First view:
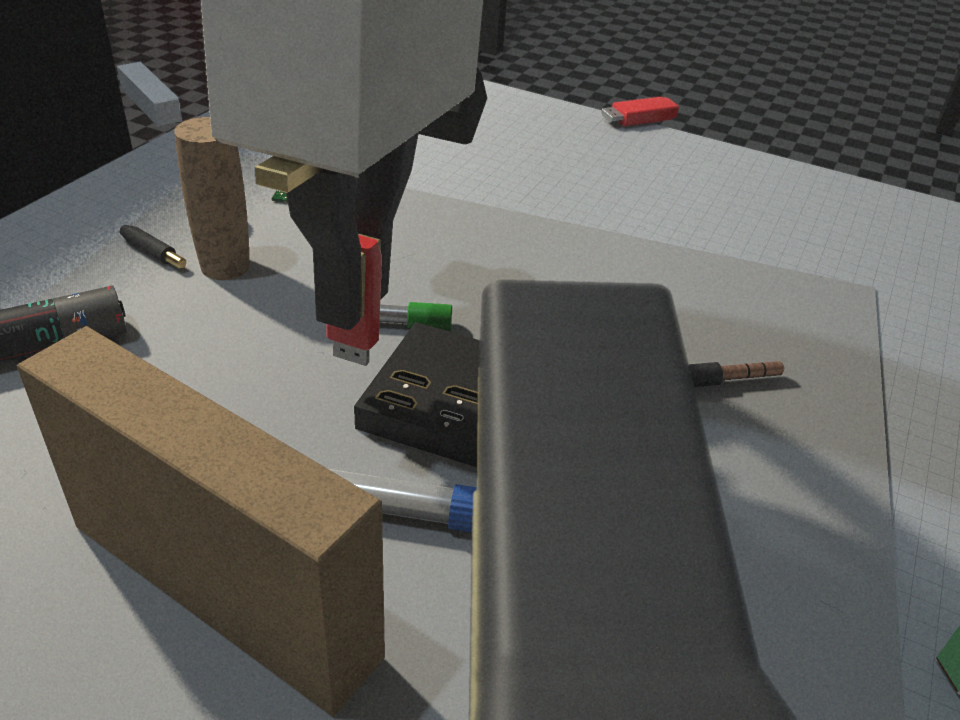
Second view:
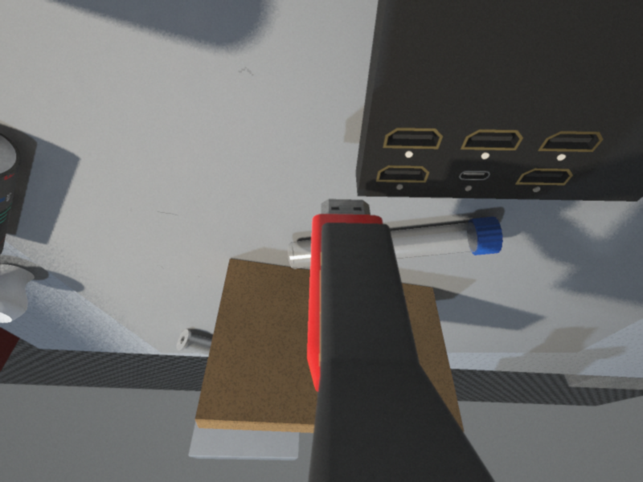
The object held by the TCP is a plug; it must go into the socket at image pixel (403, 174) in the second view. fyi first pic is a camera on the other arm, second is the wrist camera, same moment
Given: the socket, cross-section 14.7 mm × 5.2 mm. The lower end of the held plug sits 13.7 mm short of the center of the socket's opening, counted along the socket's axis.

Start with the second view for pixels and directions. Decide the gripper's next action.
Swing the plug's rear end 6° farther from the camera, pivoting on its leading end. Move the plug 18 mm right and 5 mm farther from the camera. Then slide it straight in.
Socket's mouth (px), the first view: (397,398)
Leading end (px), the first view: (352,358)
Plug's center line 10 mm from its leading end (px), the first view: (352,336)
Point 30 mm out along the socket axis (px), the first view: (397,338)
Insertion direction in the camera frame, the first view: [-0.06, 0.77, 0.64]
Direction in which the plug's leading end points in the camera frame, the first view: [-0.10, 0.82, 0.56]
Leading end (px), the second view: (345,204)
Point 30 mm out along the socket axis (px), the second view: (419,251)
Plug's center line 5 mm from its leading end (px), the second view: (345,216)
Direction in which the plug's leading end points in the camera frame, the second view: [0.01, -0.74, 0.67]
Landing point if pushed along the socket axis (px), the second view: (343,172)
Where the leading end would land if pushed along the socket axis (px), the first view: (353,385)
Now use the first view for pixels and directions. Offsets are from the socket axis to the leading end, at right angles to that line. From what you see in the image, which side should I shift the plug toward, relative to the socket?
The right
